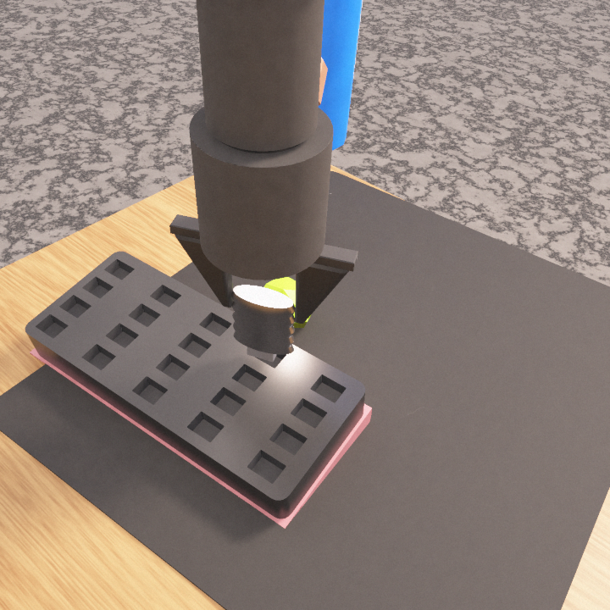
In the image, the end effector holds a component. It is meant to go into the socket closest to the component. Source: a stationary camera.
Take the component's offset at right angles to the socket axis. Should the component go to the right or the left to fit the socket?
It should go to the right.

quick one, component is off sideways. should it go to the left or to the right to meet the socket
to the right

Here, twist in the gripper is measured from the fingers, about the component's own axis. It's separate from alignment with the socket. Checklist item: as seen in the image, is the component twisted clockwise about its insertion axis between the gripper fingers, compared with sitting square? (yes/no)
Yes

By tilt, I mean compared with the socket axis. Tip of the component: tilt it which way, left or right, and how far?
4° to the right

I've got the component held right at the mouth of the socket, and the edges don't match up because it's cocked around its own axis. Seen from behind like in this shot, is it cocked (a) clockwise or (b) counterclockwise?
b

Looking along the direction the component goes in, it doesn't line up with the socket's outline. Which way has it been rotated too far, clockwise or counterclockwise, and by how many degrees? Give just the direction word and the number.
counterclockwise 16

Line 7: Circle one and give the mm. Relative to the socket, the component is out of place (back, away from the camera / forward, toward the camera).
Forward, toward the camera, 3.3 mm

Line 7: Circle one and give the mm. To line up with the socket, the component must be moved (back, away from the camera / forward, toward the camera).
Back, away from the camera, 3.3 mm

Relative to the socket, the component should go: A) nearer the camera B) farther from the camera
B

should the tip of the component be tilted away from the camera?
yes

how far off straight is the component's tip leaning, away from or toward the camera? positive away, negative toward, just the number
-4°
